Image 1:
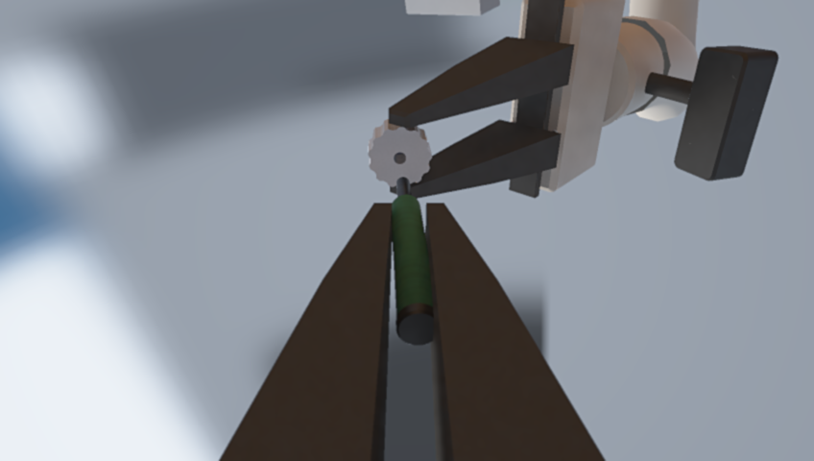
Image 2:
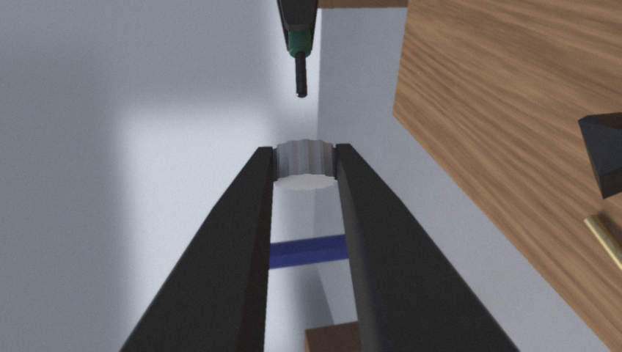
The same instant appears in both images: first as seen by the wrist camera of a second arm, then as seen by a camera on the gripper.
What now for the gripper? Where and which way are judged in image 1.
It's lined up and straight, so slide it straight on.
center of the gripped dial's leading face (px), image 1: [399, 158]
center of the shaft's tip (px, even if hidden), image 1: [402, 182]
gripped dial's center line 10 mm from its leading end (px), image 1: [399, 150]
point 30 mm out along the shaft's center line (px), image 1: [399, 154]
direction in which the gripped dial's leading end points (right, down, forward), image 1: [0.05, 0.48, -0.88]
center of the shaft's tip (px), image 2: [301, 96]
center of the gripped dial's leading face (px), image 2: [304, 150]
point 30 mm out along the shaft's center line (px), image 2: [304, 159]
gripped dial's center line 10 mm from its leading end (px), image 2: [304, 172]
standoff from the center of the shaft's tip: 25.8 mm
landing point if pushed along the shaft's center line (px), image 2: [301, 96]
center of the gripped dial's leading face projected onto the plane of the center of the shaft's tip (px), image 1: [402, 182]
